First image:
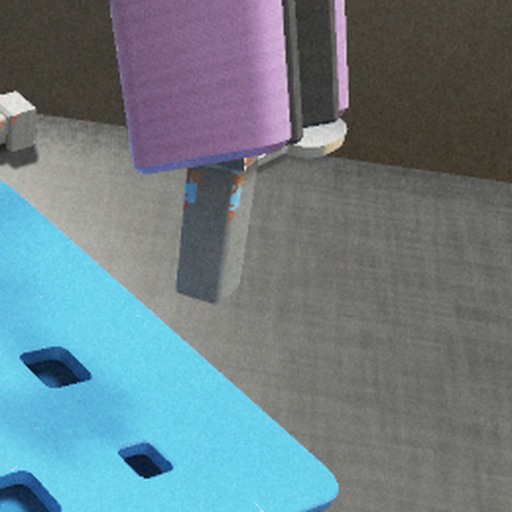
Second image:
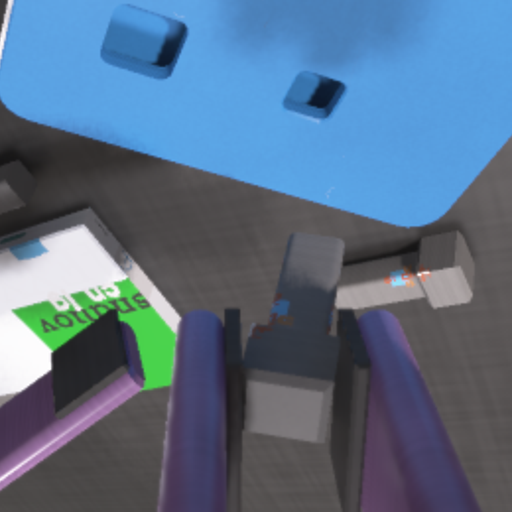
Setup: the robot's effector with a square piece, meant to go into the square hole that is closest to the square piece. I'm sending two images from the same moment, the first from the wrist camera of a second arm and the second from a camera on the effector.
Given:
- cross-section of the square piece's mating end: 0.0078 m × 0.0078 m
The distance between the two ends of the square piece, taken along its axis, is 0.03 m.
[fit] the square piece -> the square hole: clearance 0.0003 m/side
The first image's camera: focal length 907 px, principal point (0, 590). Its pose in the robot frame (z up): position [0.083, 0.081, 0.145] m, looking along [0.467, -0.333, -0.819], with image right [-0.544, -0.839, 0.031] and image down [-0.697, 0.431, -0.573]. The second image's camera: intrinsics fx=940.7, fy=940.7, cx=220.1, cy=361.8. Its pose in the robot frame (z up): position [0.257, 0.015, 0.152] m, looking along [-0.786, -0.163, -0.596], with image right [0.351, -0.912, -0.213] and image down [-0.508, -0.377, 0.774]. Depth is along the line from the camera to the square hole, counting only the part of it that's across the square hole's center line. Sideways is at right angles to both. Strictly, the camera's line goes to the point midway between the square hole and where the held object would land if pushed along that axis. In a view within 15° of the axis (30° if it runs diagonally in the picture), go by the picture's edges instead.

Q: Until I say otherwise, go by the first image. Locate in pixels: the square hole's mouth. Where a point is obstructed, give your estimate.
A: (146, 458)
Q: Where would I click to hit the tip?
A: (207, 286)
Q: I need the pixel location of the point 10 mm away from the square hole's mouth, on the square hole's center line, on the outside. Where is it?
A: (164, 415)
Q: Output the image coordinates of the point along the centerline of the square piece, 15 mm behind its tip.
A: (219, 191)
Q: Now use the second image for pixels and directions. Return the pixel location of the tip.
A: (314, 257)
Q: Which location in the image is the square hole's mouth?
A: (313, 97)
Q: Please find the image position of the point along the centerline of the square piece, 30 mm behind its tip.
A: (282, 410)
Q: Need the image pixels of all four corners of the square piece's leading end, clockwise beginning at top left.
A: (289, 231), (345, 239), (339, 282), (285, 274)
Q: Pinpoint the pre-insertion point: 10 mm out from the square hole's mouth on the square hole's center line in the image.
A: (315, 140)
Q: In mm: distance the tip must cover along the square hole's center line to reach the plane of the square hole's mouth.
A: 35.0 mm
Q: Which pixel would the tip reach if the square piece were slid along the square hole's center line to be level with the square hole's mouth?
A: (307, 90)
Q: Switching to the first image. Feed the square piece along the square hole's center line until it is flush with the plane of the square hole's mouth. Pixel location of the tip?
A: (137, 457)
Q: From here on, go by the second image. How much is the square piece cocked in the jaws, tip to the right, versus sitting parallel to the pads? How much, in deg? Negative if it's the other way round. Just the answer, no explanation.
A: 11
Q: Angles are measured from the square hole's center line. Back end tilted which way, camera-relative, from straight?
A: Toward the camera.
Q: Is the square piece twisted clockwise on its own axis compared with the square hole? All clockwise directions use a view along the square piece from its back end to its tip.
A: no
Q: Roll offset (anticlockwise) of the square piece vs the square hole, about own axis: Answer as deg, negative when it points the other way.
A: 21
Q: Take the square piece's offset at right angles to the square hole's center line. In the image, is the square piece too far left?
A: Yes
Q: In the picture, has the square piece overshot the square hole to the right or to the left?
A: It has overshot to the left.
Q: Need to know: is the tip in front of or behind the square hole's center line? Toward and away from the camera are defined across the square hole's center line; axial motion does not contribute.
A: in front
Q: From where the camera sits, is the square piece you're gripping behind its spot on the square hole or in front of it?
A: In front
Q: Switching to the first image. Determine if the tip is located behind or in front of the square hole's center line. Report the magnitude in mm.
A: in front, 0.7 mm
